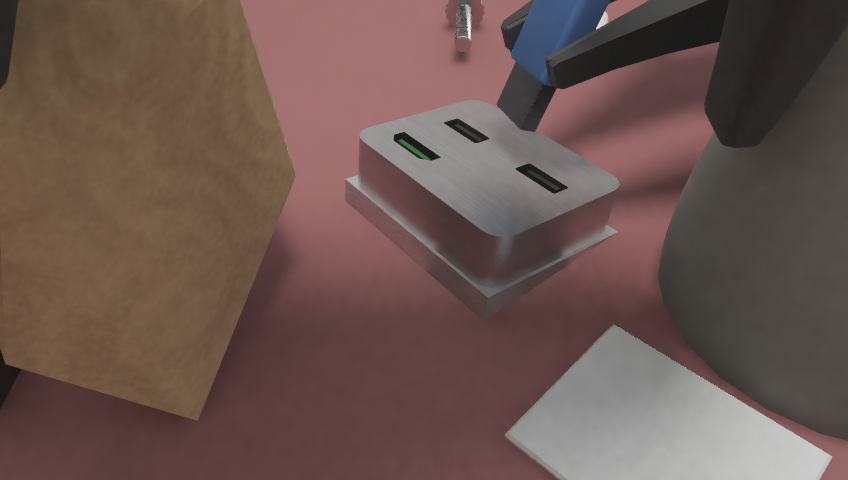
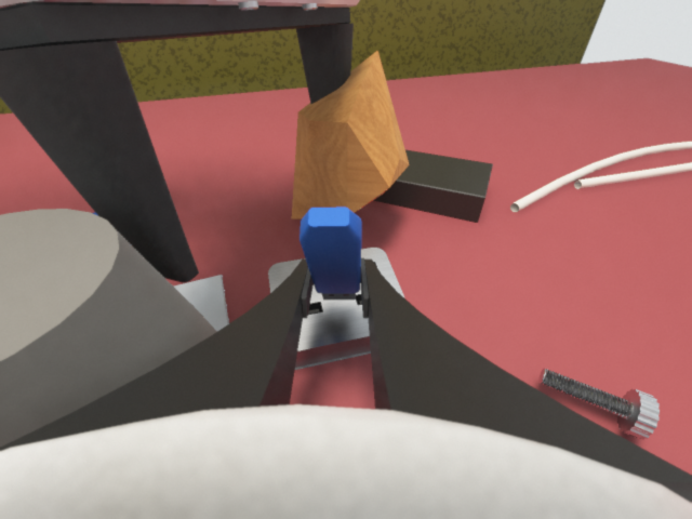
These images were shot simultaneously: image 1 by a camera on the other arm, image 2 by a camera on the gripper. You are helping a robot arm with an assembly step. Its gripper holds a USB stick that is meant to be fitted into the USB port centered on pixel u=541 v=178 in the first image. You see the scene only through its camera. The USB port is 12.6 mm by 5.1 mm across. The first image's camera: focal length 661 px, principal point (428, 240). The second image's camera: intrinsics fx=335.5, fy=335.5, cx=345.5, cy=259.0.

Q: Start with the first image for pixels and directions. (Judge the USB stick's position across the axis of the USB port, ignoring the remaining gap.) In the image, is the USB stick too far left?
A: Yes

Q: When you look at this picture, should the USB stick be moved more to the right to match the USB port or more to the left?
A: right

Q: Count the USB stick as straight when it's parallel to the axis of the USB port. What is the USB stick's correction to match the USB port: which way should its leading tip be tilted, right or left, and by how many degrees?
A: Right, 14 degrees

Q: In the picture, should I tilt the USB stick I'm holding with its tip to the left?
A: No

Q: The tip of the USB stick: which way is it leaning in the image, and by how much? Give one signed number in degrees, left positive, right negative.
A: 14°

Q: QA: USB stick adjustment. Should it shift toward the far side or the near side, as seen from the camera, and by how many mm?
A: Near side, 9 mm

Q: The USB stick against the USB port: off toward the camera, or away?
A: away

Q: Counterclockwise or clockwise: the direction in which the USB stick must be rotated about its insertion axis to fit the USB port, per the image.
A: counterclockwise

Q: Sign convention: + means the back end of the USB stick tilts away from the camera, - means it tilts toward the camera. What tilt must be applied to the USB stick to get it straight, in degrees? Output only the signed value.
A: -7

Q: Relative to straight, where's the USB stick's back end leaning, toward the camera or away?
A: It's leaning away from the camera.

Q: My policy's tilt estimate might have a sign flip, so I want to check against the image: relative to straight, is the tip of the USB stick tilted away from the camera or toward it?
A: The tip is tilted toward the camera.
